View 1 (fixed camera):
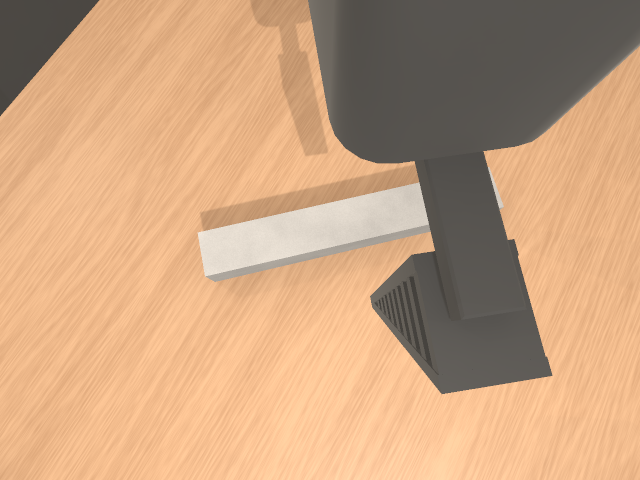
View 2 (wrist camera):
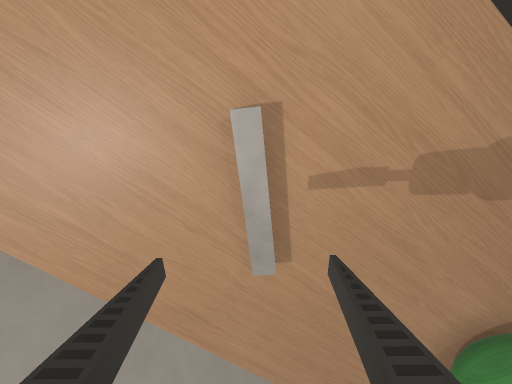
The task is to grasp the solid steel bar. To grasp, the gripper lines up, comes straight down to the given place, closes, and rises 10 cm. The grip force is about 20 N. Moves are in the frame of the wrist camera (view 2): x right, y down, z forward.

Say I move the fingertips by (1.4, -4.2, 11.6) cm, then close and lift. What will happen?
It's held firmly, and lifts cleanly.
